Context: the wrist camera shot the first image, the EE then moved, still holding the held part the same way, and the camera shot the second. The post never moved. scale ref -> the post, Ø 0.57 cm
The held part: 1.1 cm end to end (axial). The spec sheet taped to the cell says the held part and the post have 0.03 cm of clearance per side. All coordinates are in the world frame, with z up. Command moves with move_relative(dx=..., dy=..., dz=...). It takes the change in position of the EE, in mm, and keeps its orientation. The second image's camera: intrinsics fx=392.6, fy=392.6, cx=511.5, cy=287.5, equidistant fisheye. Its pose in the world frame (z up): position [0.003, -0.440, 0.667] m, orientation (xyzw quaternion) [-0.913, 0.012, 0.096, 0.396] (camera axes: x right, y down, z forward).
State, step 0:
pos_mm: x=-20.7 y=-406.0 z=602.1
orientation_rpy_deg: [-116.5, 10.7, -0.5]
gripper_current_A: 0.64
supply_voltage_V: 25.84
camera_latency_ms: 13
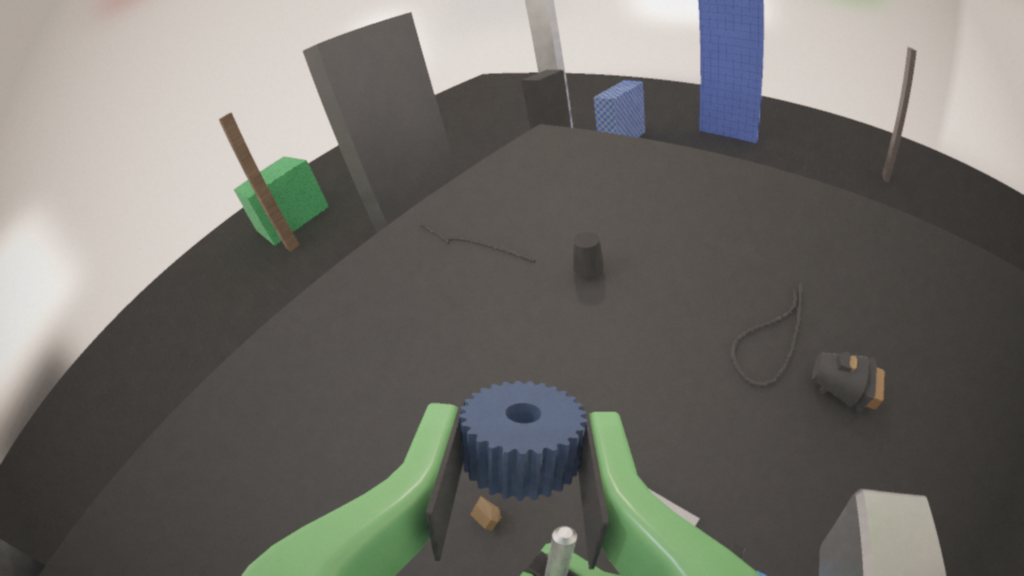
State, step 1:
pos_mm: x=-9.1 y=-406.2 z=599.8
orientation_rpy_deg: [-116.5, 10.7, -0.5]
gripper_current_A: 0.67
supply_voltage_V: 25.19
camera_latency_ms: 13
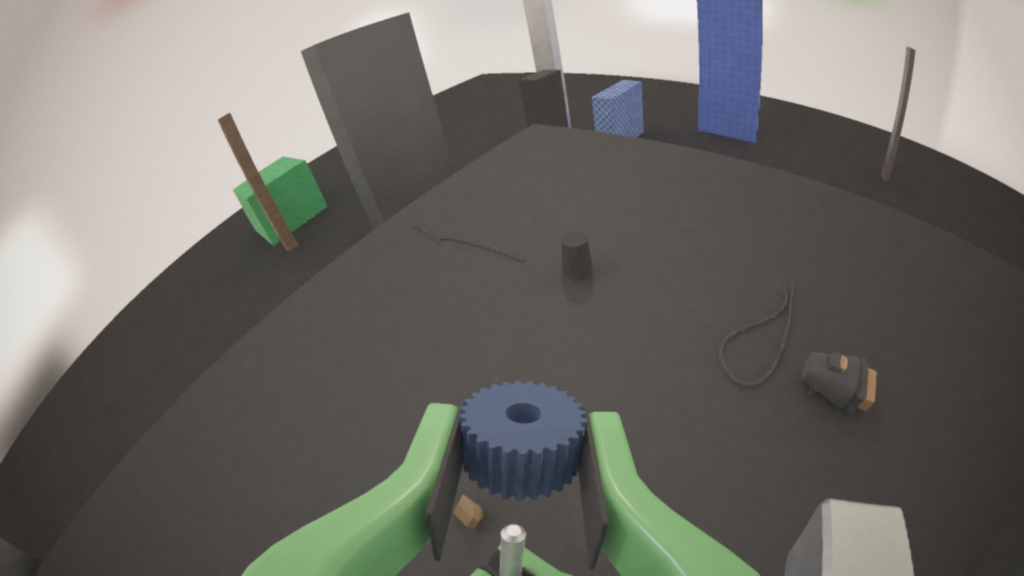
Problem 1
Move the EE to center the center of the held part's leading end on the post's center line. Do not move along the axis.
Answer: move_relative(dx=-0.5, dy=1.4, dz=-0.6)
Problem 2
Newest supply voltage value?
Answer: 25.19 V
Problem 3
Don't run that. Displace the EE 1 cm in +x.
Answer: move_relative(dx=10.0, dy=0.0, dz=0.0)
